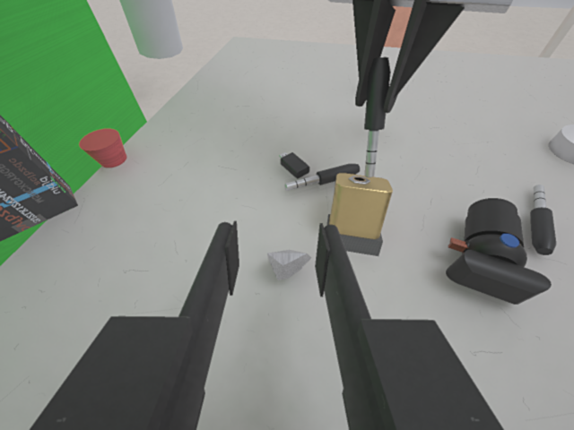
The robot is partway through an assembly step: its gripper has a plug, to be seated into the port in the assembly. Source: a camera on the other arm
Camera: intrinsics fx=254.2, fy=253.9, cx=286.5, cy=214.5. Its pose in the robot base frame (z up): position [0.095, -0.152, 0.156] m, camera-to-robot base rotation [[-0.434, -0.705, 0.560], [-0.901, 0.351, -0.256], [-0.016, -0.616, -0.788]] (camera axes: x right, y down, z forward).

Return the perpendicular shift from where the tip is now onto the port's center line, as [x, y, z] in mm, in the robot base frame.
[2.2, 6.0, 0.8]
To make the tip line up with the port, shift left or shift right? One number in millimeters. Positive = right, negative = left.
-5.7
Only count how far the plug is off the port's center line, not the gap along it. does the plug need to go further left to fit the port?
yes
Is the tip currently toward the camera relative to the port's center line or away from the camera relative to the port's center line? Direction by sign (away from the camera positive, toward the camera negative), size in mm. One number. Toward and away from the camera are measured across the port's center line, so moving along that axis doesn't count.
2.9
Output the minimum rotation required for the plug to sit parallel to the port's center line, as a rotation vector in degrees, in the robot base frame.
[3, -6, -3]
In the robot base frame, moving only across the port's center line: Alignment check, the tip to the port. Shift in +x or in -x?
+x
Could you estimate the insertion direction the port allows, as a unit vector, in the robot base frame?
[-0.32, 0.24, -0.92]
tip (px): [369, 176]
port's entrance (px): [359, 179]
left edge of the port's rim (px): [354, 178]
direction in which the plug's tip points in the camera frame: [0.04, 0.91, 0.42]
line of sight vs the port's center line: 71°
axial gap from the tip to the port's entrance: 1.6 mm
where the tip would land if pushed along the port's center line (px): [368, 179]
